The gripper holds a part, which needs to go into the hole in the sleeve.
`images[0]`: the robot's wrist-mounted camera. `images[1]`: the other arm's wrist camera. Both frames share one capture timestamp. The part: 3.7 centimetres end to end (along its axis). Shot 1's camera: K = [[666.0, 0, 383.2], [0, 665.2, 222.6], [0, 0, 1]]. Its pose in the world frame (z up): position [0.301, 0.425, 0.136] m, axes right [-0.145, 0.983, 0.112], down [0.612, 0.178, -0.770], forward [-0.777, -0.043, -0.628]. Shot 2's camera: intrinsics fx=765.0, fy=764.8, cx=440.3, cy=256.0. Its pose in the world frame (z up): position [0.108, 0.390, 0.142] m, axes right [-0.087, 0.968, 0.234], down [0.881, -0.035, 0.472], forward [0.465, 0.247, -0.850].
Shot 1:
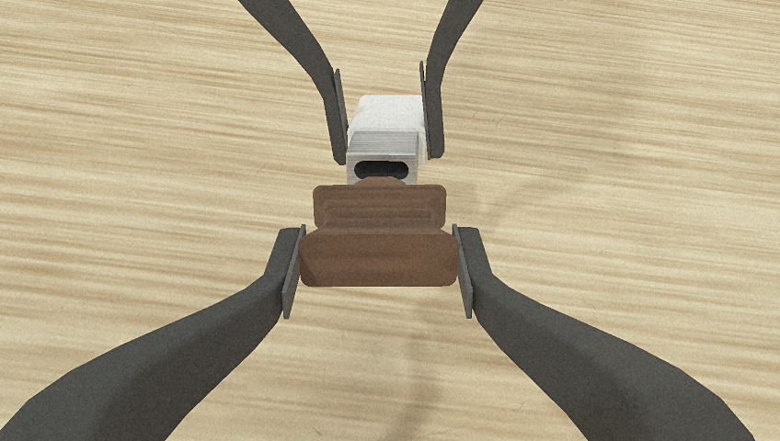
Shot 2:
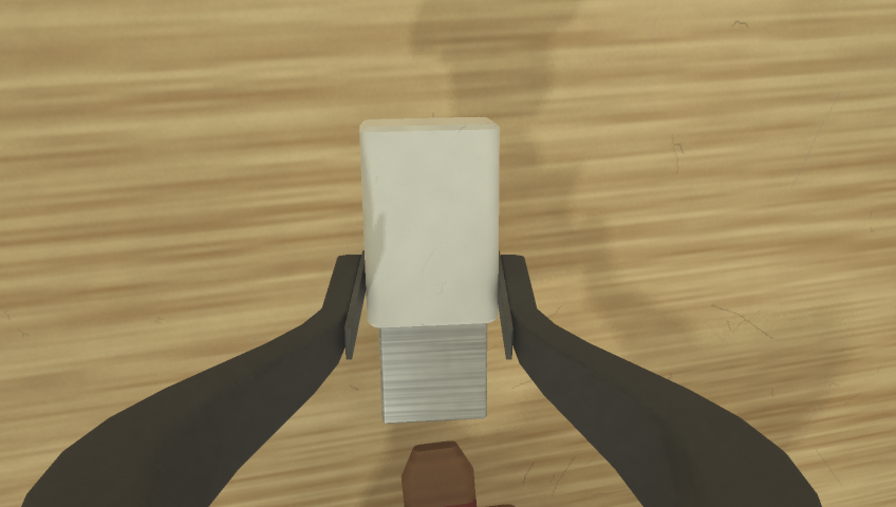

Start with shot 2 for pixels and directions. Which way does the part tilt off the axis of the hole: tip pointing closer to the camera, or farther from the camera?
Farther
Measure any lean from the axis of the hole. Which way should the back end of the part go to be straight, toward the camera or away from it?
Away from the camera, by 2°.
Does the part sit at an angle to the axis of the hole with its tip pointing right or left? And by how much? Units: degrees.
4° left
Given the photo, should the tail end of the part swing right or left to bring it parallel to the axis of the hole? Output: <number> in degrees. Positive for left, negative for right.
4
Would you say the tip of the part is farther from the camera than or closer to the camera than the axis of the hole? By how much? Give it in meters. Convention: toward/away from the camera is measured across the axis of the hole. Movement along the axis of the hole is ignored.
0.000 m
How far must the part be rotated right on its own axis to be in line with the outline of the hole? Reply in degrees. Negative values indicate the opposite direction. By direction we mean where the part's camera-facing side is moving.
0
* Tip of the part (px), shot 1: (380, 181)
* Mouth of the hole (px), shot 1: (381, 170)
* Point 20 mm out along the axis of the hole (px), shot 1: (373, 208)
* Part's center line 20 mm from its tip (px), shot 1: (379, 219)
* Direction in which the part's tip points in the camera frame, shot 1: [0.00, -0.40, 0.92]
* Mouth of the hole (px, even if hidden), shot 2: (433, 410)
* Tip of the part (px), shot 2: (434, 446)
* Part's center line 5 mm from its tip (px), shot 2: (437, 475)
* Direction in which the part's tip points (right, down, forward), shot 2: [-0.08, -0.97, -0.24]
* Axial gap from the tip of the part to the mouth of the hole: 0.006 m
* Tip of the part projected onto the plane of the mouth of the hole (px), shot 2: (434, 409)
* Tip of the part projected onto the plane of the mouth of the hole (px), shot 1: (382, 171)
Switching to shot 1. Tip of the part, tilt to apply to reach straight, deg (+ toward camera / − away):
3°
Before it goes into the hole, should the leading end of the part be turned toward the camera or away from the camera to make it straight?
toward
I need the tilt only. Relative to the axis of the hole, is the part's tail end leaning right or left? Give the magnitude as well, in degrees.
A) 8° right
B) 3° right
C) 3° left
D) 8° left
B
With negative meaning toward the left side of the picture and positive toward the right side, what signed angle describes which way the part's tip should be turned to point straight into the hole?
+3°
